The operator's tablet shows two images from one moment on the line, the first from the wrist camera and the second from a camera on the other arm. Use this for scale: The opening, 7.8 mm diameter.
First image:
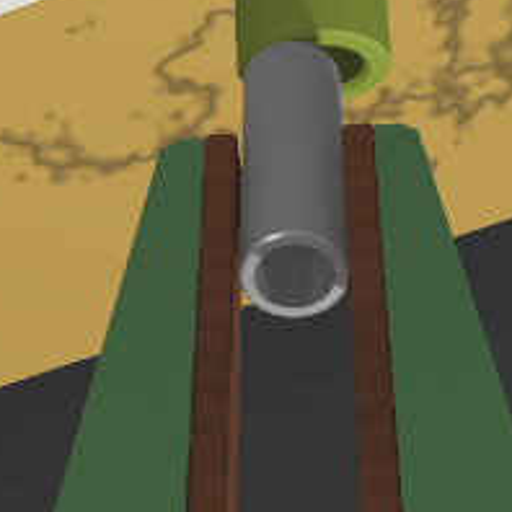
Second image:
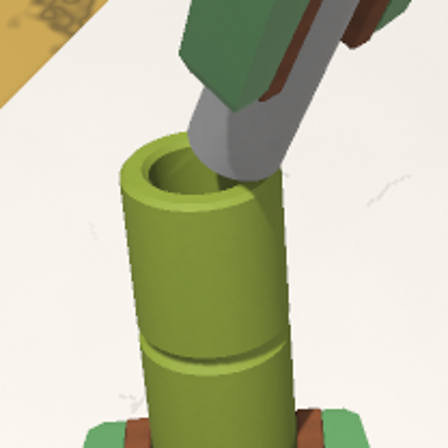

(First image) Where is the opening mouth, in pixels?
(314, 71)

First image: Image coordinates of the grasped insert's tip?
(291, 81)

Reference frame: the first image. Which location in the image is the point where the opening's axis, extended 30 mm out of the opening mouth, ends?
(335, 454)

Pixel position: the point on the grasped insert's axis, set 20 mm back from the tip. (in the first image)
(294, 251)

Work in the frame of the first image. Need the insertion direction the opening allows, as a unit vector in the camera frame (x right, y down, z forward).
[-0.06, -0.85, 0.53]

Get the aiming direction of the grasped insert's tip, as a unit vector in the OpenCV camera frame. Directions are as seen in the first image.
[-0.03, -0.50, 0.87]

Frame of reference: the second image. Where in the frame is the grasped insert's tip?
(236, 142)

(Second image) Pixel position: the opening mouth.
(199, 165)

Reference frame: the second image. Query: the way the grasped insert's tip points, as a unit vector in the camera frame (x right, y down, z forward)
[-0.32, 0.57, 0.76]

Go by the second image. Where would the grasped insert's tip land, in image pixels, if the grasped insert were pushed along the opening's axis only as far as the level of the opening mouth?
(237, 164)

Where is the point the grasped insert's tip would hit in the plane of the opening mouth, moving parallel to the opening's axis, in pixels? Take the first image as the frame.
(290, 59)

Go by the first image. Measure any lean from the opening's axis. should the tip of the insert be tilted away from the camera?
no

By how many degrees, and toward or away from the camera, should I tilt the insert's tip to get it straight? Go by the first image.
28 degrees, toward the camera.

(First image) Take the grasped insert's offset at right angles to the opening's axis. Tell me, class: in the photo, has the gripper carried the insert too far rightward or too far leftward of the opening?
It has carried it too far leftward.

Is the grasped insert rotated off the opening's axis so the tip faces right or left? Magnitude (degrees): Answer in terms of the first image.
right, 1°
